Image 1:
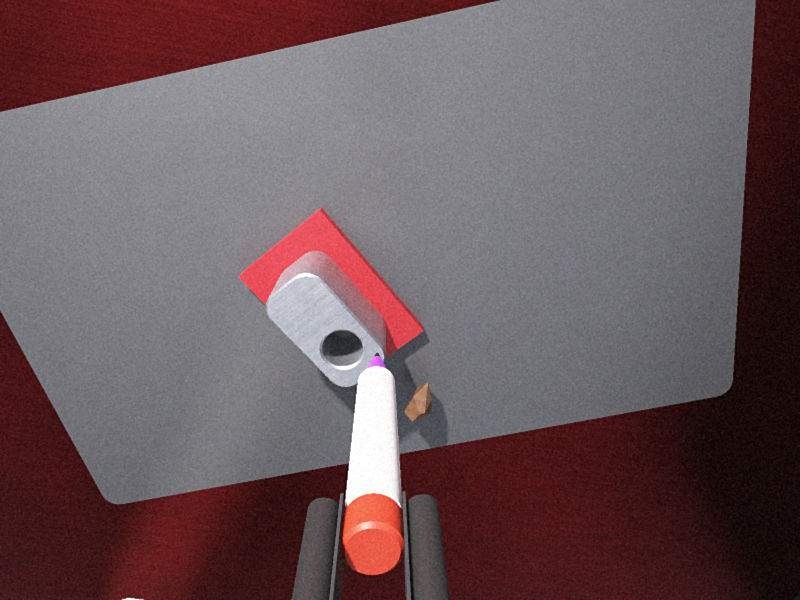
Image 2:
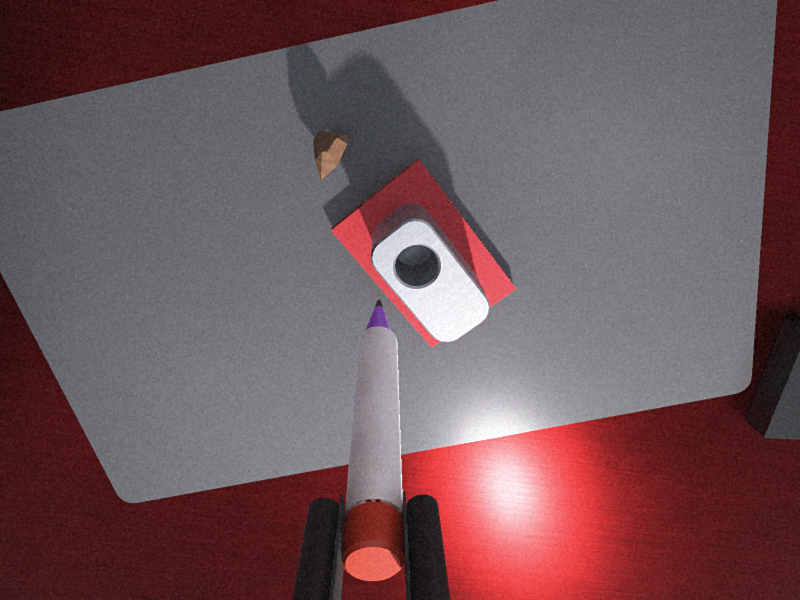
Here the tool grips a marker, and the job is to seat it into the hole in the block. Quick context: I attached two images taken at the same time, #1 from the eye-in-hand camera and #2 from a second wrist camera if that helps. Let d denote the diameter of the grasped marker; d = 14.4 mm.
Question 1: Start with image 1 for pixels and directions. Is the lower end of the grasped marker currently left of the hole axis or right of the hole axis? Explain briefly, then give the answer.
Leading end at [377, 354], hole at [342, 349]
Gap along the axis ≈ 20.4 mm
Pushed straight in, it lands at [377, 333]
Its miss has a component of 33.7 px right
Scale that way ≈ 2.07 px/mm
Offset = 33.7 / 2.07 = 16.3 mm
Final answer: Right
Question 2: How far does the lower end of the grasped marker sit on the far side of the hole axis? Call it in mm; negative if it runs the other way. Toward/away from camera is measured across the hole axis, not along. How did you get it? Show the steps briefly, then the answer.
Image 1: leading end at [377, 354], hole at [342, 349]
Image 2: leading end at [379, 301], hole at [417, 266]
Let g be the gap along the axis, d the offset away from image 1's camera, and s the offset to the right in image 1
s ≈ 16.3 mm
In image 1 it looks -0.3 mm out along the axis: 0.48 g + 0.88 d - 0.06 s = -0.3
In image 2 it looks 11.5 mm out along the axis: 0.32 g - 0.9 d - 0.28 s = 11.5
Solving: g = 20.7 mm, d = -10.5 mm
Final answer: -10.5
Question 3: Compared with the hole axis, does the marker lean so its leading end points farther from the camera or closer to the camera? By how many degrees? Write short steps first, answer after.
If it were straight, the marker would be seen about 29° from end-on
It's seen about 21° from end-on
Its tail end leans 29 - 21 = 8° closer to the camera, so its leading end points farther from the camera
Final answer: Farther, 8°
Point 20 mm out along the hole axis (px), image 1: [339, 370]
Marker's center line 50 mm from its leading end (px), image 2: [377, 373]
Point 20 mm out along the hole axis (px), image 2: [419, 281]
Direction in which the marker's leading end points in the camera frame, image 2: [-0.02, -0.49, 0.87]
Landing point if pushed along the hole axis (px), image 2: [379, 284]
